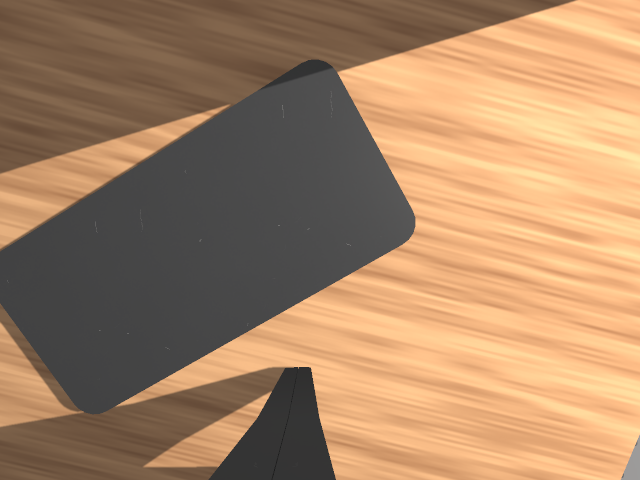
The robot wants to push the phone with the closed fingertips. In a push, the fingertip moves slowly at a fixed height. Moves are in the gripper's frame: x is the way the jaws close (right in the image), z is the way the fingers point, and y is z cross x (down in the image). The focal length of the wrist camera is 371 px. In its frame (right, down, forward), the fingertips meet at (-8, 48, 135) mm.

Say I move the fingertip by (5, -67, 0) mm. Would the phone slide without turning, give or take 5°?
No

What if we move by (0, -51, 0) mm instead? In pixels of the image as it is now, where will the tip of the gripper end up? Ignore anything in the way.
(295, 231)

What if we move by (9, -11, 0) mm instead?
(322, 342)

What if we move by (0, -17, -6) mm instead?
(296, 334)

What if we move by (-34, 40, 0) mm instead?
(212, 470)
